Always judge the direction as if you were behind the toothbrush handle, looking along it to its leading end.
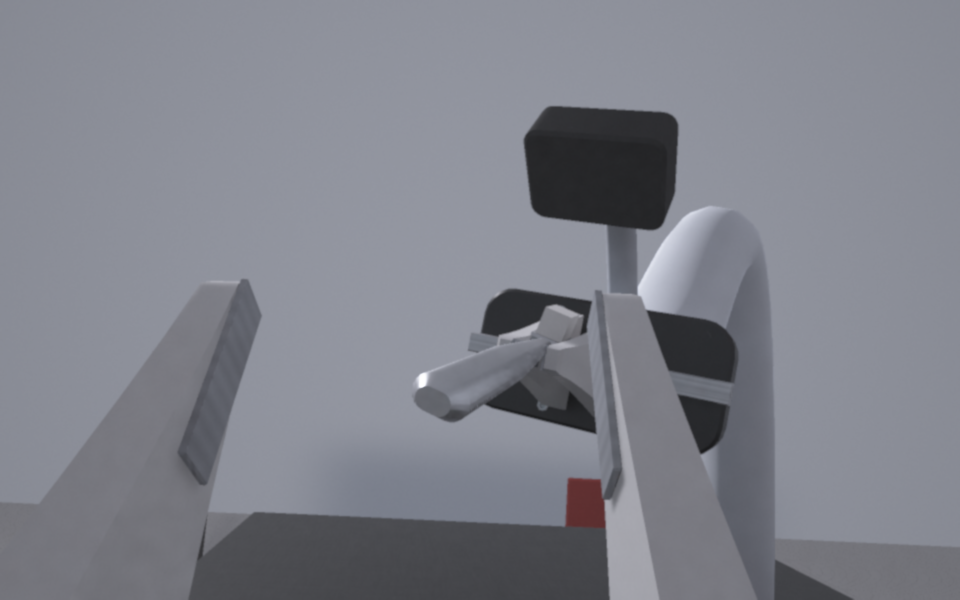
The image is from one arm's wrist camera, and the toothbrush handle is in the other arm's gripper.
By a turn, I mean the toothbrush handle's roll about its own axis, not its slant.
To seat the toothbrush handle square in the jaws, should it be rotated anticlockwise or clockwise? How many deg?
clockwise, 14°
